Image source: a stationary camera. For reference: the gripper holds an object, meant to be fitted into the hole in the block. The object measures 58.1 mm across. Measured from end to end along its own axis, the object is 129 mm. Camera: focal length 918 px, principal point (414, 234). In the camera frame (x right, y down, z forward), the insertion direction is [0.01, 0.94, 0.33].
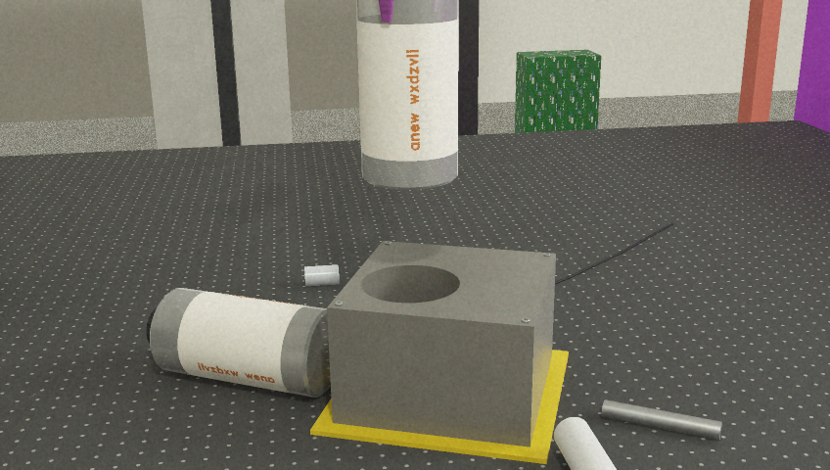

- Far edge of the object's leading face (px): (409, 165)
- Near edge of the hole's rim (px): (410, 303)
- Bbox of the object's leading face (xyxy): [365, 165, 454, 189]
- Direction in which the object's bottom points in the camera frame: [0.01, 0.94, 0.33]
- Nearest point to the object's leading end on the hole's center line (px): (408, 177)
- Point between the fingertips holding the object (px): (410, 16)
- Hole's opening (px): (410, 283)
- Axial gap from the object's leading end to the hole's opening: 68.6 mm
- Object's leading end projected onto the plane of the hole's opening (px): (411, 282)
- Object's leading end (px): (410, 177)
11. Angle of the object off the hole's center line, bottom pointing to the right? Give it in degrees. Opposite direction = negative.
0
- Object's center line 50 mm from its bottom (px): (408, 95)
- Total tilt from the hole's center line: 0°
